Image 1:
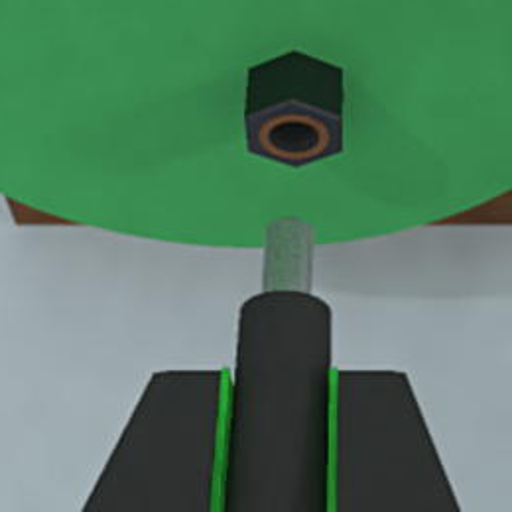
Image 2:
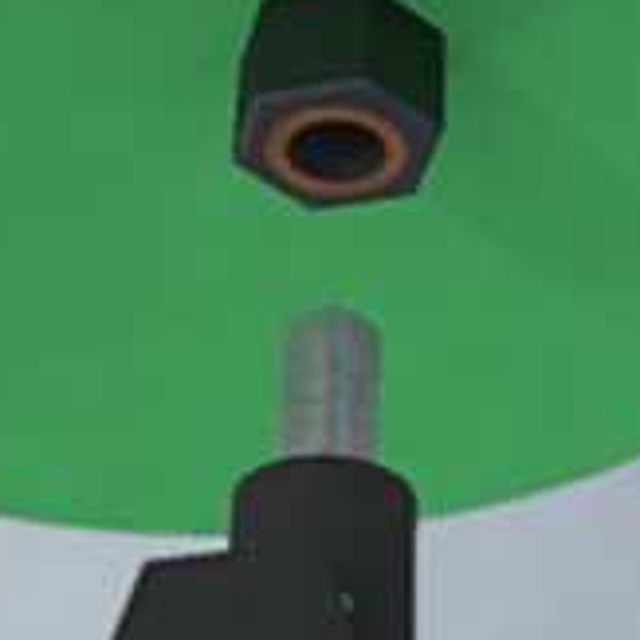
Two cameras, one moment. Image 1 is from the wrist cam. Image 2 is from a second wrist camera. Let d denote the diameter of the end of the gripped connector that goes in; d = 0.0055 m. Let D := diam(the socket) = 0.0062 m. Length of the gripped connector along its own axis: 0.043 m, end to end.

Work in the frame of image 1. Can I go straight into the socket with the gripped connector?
Yes. It's lined up and straight, so slide it straight in.
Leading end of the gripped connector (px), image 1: [289, 225]
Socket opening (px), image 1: [294, 137]
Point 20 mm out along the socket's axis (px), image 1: [287, 284]
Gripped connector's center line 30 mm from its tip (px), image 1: [277, 496]
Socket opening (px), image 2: [336, 151]
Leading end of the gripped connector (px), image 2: [332, 326]
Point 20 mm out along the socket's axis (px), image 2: [323, 445]
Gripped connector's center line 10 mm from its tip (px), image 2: [325, 485]
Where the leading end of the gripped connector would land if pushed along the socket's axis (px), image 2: [339, 151]
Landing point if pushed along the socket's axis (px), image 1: [294, 138]
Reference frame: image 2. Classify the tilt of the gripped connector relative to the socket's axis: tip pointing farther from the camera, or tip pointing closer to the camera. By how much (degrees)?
0°
